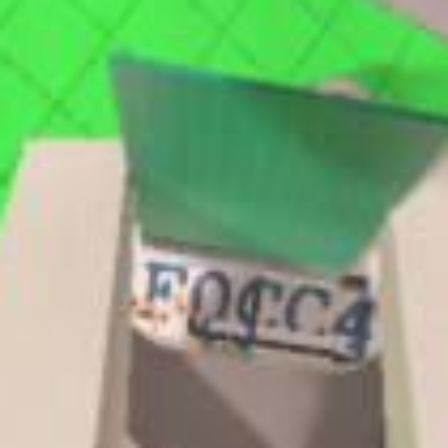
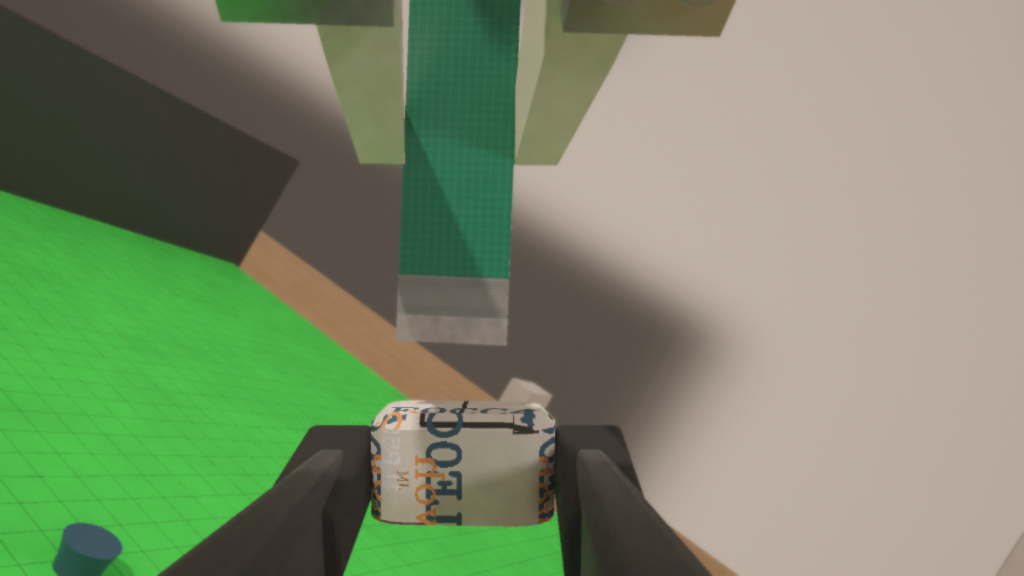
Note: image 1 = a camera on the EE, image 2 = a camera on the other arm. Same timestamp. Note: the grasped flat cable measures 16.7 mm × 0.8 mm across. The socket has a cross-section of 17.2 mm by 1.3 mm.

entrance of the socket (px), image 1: x=276, y=269
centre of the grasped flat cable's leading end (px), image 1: x=238, y=267
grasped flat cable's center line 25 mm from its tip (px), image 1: x=251, y=217
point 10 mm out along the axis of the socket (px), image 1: x=279, y=254
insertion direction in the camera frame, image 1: [-0.01, 0.20, 0.98]
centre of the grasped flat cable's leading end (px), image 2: x=451, y=342
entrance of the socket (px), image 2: x=473, y=406
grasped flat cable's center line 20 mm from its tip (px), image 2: x=456, y=210
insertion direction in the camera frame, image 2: [-0.01, 1.00, 0.04]
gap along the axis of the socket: 10 mm
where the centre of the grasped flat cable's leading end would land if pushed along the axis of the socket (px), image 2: x=450, y=408
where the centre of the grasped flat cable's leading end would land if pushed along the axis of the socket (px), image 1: x=239, y=281

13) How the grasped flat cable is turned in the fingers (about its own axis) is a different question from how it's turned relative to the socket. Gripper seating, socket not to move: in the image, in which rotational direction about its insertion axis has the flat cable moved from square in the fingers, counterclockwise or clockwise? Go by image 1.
Clockwise

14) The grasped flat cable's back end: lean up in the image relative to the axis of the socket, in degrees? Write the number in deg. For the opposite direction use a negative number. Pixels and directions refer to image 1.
0.4

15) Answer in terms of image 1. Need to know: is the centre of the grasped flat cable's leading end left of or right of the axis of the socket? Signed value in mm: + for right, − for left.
-3

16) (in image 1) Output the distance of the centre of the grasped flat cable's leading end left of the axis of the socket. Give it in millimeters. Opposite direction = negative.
3

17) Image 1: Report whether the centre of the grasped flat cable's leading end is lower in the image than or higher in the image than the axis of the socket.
lower

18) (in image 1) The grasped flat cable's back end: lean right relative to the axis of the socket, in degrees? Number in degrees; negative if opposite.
2.2

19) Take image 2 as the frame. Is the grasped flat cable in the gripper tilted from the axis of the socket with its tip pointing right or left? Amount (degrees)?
2.1 deg left

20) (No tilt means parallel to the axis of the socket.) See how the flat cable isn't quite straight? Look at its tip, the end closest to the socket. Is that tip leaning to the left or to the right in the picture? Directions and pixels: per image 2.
Left
